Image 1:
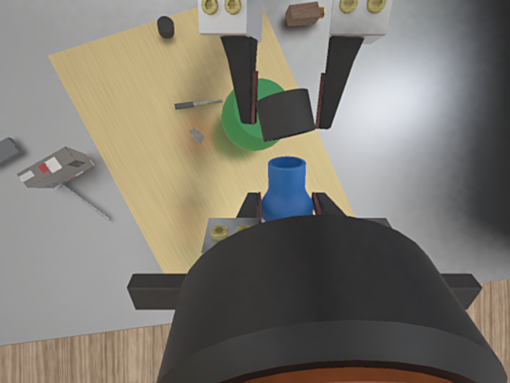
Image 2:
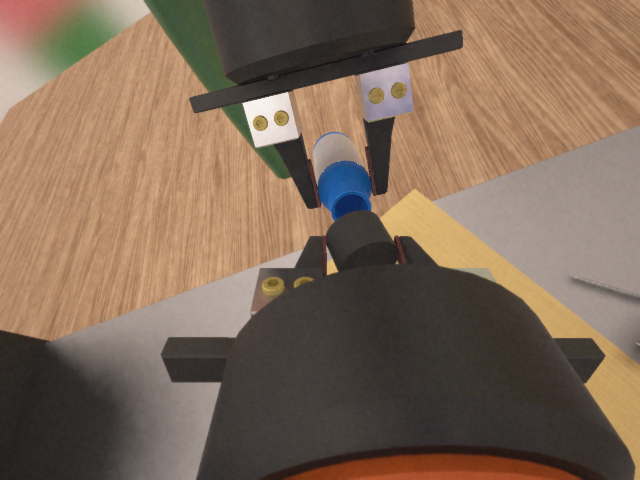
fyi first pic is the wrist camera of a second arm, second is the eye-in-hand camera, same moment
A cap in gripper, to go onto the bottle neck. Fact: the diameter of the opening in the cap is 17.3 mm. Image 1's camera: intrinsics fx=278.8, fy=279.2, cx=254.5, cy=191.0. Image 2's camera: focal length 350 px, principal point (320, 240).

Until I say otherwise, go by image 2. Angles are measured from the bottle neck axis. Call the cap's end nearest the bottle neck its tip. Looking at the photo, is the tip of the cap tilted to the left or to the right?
To the left.
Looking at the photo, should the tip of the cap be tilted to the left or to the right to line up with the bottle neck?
To the right.
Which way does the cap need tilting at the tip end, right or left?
Right
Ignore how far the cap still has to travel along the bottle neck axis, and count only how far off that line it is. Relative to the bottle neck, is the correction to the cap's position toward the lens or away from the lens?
Toward the lens
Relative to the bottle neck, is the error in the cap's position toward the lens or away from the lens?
Away from the lens
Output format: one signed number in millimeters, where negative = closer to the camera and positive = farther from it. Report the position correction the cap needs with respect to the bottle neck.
-4.0
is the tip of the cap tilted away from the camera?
no
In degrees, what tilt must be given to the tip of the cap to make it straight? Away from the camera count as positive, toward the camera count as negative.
+20°
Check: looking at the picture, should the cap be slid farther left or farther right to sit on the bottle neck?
Farther right
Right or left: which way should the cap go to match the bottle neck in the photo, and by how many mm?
Right, 1.7 mm
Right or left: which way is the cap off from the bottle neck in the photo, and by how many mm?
Left, 1.7 mm
